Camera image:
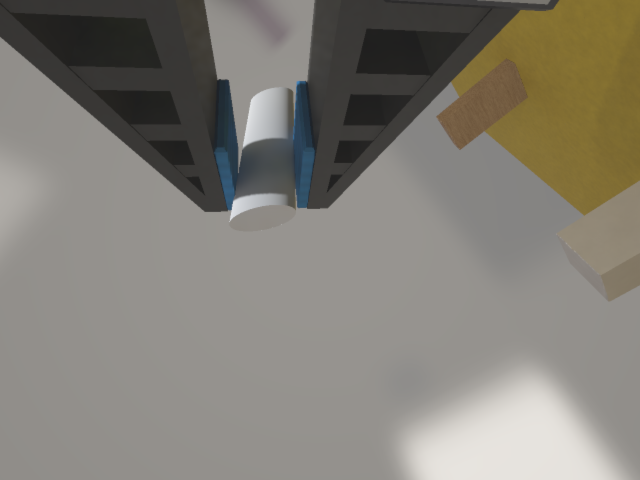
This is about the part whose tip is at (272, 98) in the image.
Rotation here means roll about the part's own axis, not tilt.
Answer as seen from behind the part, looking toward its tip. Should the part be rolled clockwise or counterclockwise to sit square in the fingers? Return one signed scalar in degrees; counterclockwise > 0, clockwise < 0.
-18
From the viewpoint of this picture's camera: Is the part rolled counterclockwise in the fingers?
Yes
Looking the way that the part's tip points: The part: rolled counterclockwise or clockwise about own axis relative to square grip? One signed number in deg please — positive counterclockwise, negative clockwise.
18
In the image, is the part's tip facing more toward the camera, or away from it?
Away
